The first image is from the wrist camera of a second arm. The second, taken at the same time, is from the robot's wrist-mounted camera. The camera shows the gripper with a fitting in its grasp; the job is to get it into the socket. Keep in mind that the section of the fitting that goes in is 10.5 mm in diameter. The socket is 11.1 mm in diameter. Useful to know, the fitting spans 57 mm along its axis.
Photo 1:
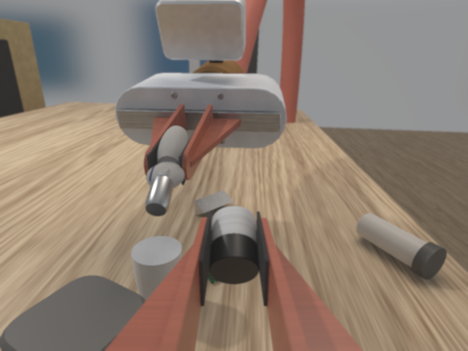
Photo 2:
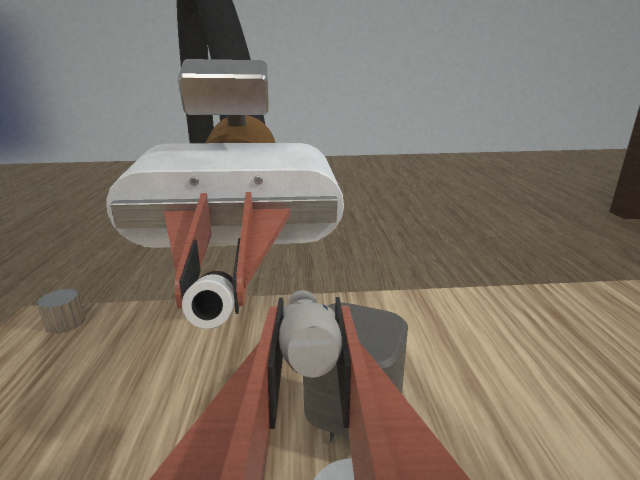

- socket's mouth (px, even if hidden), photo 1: [233, 220]
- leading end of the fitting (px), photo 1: [155, 209]
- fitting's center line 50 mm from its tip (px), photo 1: [175, 140]
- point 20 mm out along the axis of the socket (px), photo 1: [233, 187]
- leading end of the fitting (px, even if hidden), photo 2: [302, 304]
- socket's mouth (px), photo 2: [207, 305]
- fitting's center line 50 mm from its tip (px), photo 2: [311, 343]
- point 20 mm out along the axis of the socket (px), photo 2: [196, 320]
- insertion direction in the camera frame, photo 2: [-0.11, -0.07, 0.99]
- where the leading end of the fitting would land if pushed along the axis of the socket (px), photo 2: [301, 300]
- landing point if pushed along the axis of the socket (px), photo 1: [153, 220]
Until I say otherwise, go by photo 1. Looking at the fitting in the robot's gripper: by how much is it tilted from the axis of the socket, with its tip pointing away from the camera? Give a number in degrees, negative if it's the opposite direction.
3
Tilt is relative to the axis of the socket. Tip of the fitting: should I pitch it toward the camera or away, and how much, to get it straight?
Toward, 3°
